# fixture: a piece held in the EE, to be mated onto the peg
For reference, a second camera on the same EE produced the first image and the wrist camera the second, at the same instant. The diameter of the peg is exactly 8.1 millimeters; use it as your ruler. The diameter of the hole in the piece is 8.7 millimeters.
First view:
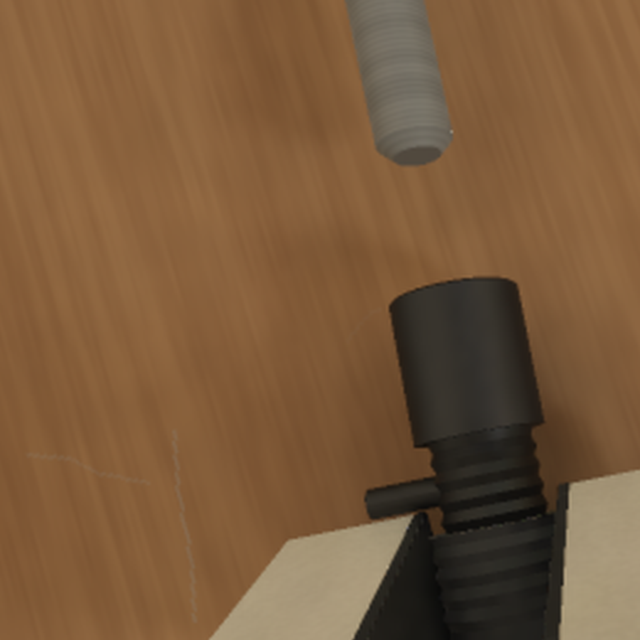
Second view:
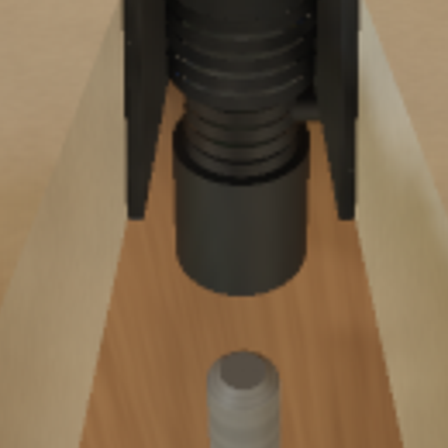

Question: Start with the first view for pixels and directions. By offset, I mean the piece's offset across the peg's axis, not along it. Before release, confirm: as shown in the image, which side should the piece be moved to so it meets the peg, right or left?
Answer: Left
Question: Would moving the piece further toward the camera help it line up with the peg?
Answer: Yes
